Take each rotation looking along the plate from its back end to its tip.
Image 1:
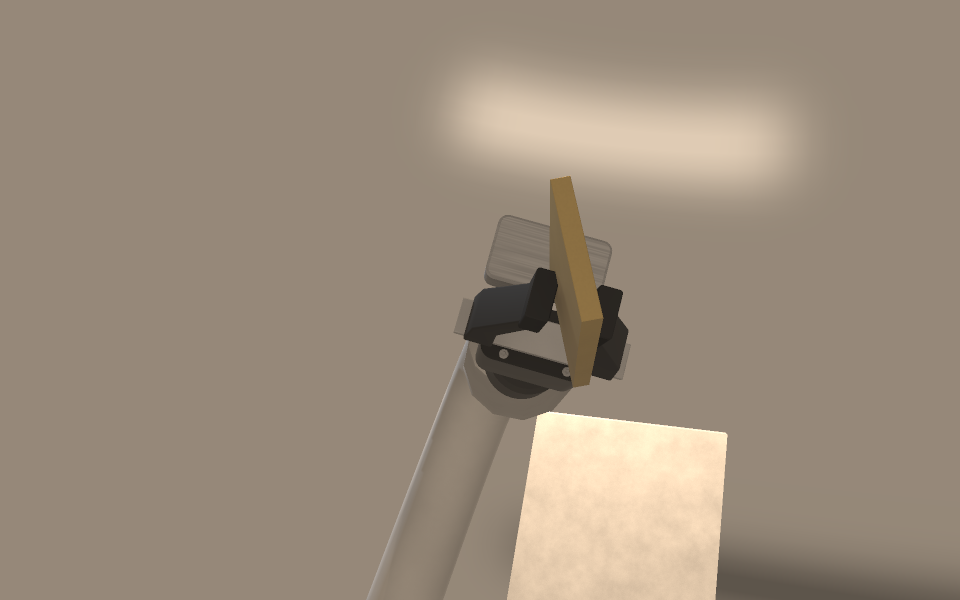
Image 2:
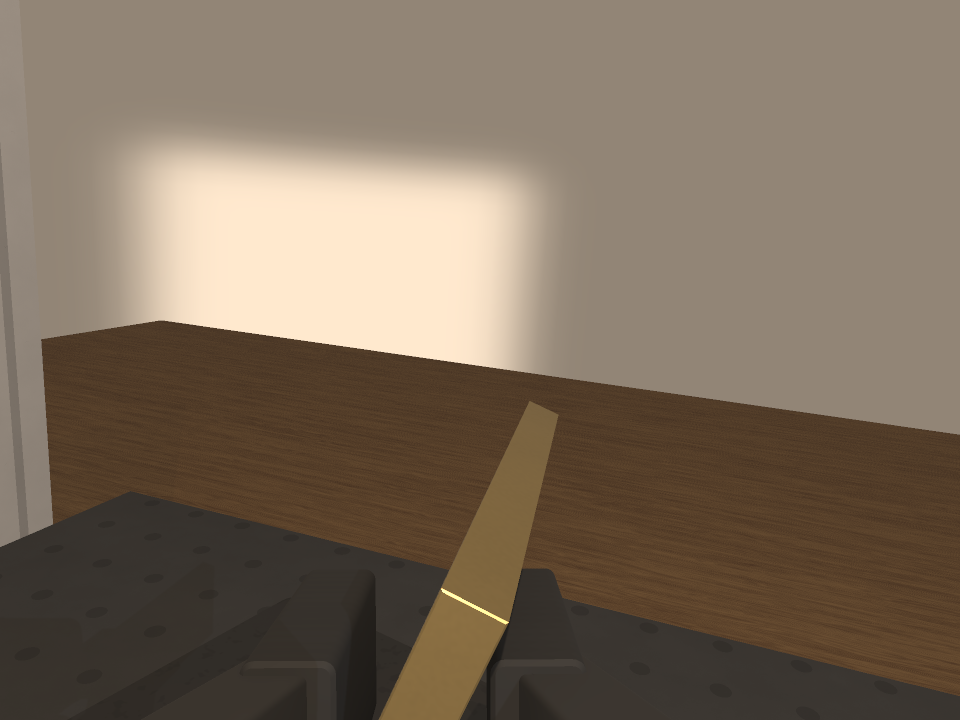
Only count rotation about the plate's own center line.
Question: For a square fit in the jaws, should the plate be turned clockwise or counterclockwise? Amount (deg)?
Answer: counterclockwise, 24°
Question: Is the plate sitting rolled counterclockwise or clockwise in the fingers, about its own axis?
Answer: clockwise
